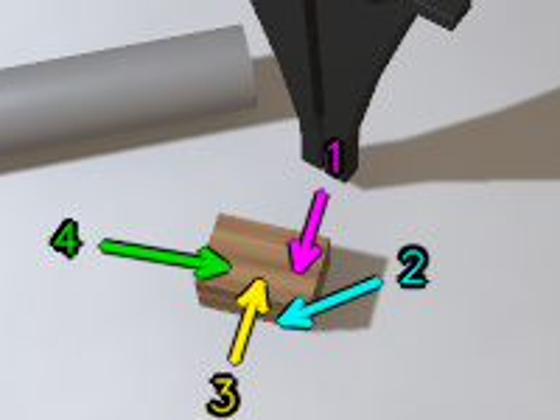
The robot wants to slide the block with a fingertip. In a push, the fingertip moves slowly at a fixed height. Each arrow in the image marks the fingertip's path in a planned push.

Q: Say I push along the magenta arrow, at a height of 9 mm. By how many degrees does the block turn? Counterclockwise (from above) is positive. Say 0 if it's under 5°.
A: -24
